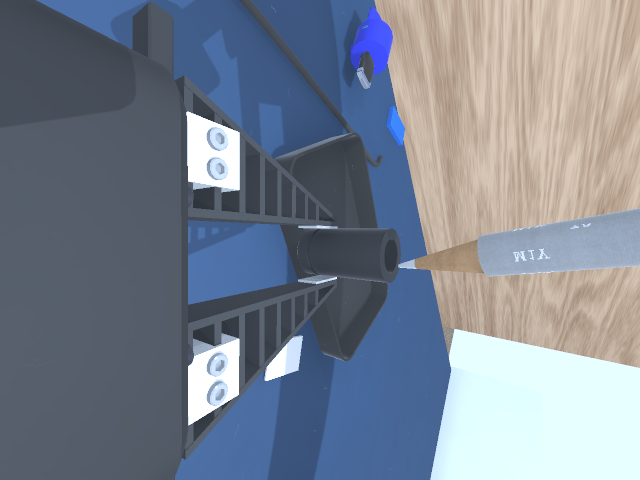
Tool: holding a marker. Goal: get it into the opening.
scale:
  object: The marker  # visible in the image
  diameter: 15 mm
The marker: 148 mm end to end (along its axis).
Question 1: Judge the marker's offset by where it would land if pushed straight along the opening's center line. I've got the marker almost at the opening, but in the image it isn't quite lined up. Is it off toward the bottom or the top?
bottom
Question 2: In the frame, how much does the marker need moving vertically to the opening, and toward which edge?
4 mm, toward the top edge
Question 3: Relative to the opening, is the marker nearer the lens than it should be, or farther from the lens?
Farther
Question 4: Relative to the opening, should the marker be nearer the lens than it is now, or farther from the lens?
Nearer
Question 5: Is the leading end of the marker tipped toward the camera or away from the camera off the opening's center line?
away
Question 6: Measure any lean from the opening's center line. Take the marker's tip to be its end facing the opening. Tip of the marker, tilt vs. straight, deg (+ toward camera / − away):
-11.9°
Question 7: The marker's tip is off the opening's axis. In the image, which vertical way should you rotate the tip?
Up
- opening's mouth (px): [391, 255]
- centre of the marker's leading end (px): [398, 266]
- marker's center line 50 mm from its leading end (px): [534, 249]
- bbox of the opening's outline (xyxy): [384, 238, 397, 272]
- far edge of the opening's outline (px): [397, 256]
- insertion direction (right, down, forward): [-0.81, -0.02, 0.59]
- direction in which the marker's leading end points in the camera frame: [-0.67, 0.17, 0.72]
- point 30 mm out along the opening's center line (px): [464, 259]
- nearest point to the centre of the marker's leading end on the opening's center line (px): [397, 256]
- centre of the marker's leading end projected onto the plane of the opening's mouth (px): [392, 265]
